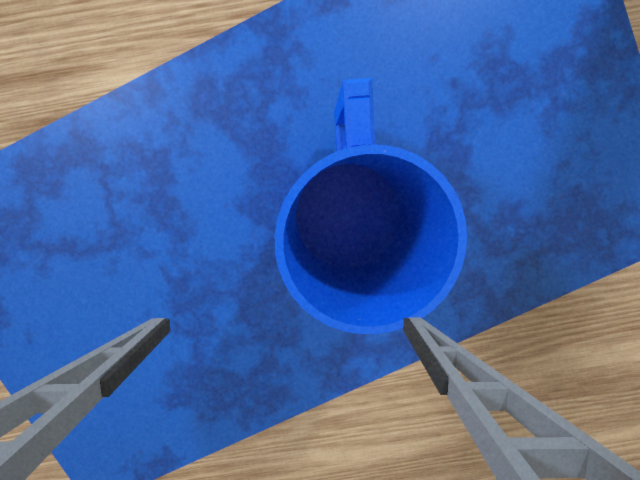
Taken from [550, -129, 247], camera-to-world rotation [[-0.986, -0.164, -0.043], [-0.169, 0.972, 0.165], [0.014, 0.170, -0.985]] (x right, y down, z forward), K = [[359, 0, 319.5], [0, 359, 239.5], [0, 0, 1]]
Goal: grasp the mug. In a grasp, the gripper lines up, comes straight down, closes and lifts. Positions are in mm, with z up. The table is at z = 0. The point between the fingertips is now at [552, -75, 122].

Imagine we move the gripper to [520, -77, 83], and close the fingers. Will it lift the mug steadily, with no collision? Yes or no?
No
